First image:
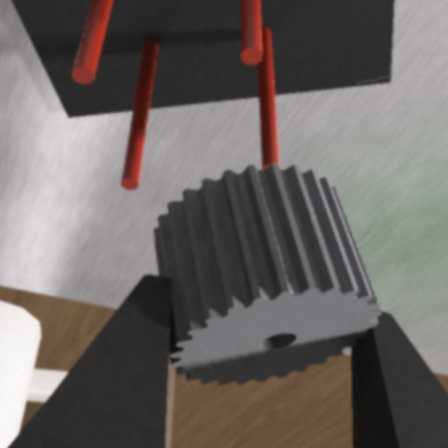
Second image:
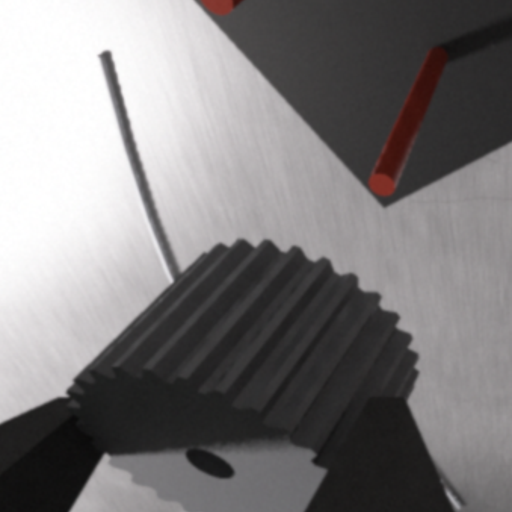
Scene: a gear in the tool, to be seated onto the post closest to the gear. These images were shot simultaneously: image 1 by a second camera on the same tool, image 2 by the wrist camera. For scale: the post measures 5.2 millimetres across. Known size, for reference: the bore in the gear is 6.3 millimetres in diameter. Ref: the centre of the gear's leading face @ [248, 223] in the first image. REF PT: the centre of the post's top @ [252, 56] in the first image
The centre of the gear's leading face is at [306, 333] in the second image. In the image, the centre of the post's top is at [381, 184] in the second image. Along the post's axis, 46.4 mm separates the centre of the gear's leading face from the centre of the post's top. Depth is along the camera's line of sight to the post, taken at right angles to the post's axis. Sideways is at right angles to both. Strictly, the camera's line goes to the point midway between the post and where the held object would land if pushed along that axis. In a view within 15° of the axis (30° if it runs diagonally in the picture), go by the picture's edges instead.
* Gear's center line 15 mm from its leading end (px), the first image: [266, 295]
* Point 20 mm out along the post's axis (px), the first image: [253, 114]
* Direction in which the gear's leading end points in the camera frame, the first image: [-0.22, -0.75, 0.62]
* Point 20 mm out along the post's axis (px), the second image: [355, 244]
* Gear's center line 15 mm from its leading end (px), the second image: [248, 412]
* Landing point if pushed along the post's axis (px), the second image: [380, 170]
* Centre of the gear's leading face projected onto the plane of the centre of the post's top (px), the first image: [245, 66]
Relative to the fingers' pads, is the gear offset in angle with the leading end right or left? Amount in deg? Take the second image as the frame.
11° right
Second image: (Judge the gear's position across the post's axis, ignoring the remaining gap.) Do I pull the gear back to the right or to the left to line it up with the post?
right
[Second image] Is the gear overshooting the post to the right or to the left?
left
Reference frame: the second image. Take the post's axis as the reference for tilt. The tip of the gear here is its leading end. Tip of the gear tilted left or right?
Right
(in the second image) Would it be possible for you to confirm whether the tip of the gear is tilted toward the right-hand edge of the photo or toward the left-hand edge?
It is tilted toward the right-hand edge.
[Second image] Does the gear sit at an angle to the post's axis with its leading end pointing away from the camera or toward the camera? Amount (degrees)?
7° toward
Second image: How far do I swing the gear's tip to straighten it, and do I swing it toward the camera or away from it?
7°, away from the camera
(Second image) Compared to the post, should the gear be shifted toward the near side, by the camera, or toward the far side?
Toward the far side, 3.0 mm.
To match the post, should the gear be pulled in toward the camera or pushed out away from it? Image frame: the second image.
Pushed out
